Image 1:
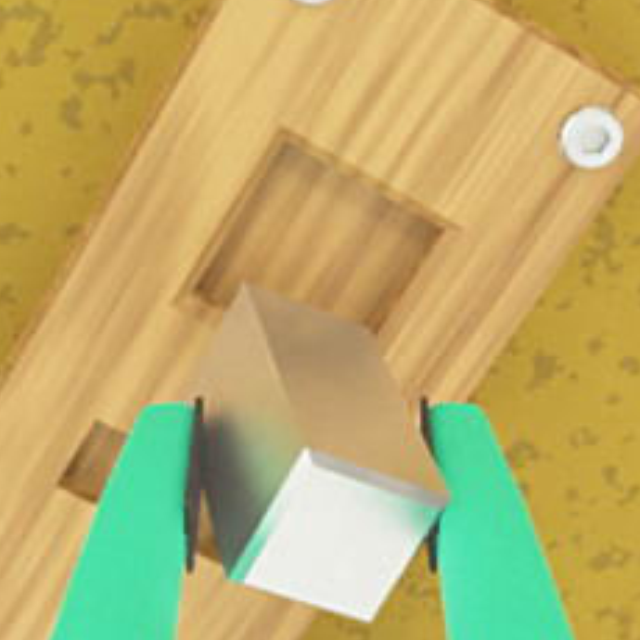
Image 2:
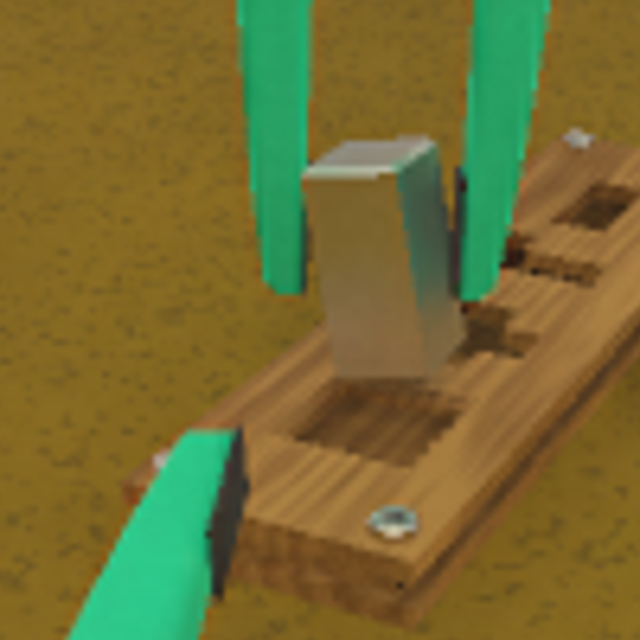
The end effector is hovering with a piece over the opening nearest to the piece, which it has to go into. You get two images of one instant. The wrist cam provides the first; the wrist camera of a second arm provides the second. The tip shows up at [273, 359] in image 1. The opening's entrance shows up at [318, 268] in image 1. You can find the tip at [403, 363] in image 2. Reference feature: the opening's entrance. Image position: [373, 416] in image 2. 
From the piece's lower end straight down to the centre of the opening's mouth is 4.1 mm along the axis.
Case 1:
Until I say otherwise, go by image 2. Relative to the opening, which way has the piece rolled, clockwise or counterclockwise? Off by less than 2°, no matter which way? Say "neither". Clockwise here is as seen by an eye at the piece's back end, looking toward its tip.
counterclockwise
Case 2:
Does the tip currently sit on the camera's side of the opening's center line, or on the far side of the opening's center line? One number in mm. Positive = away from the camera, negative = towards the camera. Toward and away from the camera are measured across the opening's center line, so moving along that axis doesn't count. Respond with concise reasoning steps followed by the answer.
Image 2: tip at [403, 363], opening at [373, 416]
Image 1: tip at [273, 359], opening at [318, 268]
Let g be the gap along the axis, d the offset away from image 2's camera, and s the offset to the right in image 2
s ≈ 4.2 mm
In image 2 it looks 7.8 mm out along the axis: 0.88 g + 0.48 d = 7.8
In image 1 it looks 8.6 mm out along the axis: 0.37 g + 0.91 d - 0.2 s = 8.6
Solving: g = 4.1 mm, d = 8.7 mm
=> 8.7
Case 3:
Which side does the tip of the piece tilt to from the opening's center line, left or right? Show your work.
Tip at [403, 363]
30 mm back along its center line: [371, 169]
If it were straight, that would be at [405, 173]
The difference has a component of 34.0 px left
At about 7.11 px/mm, that's 34.0 / 7.11 = 4.8 mm
Its back end leans asin(4.8 / 30) = 9° that way, so its tip points right
=> right
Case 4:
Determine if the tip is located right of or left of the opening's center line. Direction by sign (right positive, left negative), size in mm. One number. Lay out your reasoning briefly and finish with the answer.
Tip at [403, 363], opening at [373, 416]
Gap along the axis ≈ 4.1 mm
Pushed straight in, it lands at [402, 388]
Its miss has a component of 28.8 px right
Scale that way ≈ 6.8 px/mm
Offset = 28.8 / 6.8 = 4.2 mm
=> 4.2
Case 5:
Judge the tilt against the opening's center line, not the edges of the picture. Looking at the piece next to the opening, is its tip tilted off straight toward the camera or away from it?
Its tip is tilted off toward the camera.
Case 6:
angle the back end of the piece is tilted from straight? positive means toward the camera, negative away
-5°
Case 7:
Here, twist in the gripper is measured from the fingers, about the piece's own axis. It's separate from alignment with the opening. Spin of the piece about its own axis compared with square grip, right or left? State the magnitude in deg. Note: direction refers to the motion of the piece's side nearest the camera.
left, 29°
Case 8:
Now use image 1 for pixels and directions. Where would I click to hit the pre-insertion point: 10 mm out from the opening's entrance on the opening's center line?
[323, 305]
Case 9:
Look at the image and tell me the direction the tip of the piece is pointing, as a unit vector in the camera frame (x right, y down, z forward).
[-0.20, -0.50, 0.84]
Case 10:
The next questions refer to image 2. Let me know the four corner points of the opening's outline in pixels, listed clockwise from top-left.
[281, 430], [346, 374], [462, 402], [404, 461]
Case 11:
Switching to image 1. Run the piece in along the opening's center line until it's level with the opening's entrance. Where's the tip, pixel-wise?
[271, 342]
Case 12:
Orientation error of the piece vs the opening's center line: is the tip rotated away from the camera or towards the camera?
towards
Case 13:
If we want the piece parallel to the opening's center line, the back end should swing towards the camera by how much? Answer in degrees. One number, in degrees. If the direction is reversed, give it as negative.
6
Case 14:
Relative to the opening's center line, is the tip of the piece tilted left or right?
left
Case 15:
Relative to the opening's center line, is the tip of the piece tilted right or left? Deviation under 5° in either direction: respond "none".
left
